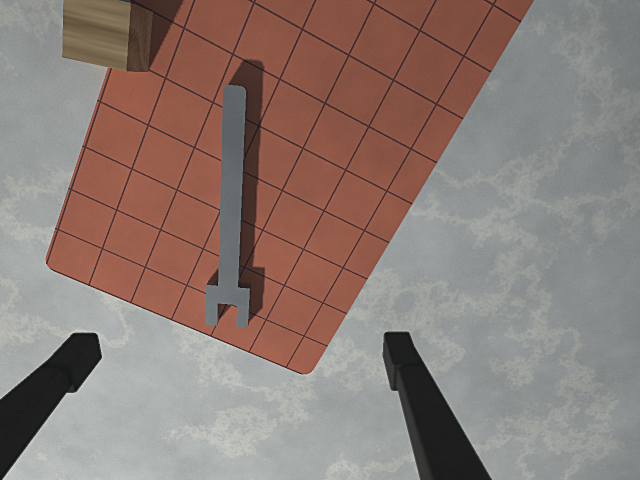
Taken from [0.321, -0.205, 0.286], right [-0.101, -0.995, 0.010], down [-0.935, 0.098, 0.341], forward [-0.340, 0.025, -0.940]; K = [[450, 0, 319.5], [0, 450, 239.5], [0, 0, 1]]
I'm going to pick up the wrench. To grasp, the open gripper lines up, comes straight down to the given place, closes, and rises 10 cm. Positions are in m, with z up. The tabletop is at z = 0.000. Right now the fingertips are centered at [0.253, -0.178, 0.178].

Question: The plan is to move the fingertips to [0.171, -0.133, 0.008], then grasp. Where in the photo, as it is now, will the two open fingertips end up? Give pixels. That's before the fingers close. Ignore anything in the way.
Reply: [177, 315] and [289, 314]

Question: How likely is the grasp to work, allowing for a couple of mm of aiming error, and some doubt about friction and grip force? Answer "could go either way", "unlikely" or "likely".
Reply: could go either way
